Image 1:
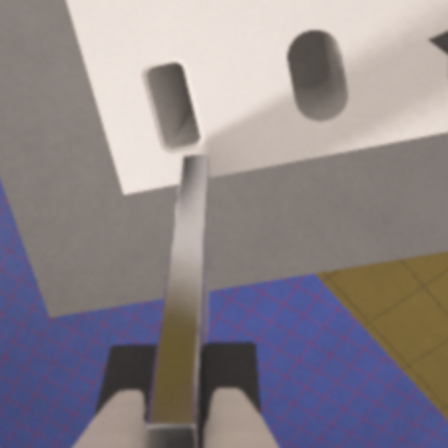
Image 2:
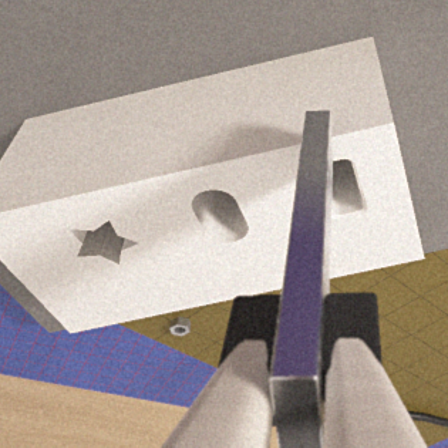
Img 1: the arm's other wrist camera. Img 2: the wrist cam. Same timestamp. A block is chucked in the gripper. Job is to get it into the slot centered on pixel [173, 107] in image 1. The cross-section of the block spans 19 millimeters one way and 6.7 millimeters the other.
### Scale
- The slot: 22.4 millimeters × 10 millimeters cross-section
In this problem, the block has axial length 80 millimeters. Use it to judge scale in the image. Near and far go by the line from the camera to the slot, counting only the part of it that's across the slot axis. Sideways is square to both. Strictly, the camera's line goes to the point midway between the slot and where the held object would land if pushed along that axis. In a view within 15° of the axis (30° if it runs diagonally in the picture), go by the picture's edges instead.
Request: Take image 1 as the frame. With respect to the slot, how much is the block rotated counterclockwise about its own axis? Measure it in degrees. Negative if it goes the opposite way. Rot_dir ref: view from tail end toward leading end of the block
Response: -12
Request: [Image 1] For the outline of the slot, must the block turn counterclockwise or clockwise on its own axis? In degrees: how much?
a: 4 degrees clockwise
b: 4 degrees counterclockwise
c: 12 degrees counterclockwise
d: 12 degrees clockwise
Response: c
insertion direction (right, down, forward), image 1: [0.07, -0.29, 0.95]
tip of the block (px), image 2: (319, 141)
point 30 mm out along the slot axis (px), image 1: (150, 137)
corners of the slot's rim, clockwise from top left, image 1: (143, 69), (181, 60), (202, 143), (165, 151)
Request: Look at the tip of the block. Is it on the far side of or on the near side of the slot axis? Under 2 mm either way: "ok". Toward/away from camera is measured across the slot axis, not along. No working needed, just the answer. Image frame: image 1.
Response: far side
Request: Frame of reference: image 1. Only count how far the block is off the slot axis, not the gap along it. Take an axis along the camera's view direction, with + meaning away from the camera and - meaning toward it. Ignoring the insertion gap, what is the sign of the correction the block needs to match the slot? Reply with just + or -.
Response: -
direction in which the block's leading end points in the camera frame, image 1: [-0.01, -0.45, 0.89]
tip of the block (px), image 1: (197, 186)
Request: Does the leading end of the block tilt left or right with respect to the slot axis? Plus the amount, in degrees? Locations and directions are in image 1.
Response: left, 8 degrees
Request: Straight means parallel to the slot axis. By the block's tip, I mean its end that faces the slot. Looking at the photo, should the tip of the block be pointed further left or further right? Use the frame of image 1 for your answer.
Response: It should be pointed further right.
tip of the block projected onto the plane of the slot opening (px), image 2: (319, 136)
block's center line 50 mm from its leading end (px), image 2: (309, 272)
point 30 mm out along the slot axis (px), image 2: (350, 274)
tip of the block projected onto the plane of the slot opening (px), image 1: (198, 183)
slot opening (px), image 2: (342, 190)
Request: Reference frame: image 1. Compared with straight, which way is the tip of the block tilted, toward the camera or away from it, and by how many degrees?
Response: Toward the camera, 7°
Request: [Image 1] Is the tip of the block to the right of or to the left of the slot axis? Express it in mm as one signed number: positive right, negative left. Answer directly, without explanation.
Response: 14.8
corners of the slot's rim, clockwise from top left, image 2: (316, 167), (350, 159), (365, 211), (334, 218)
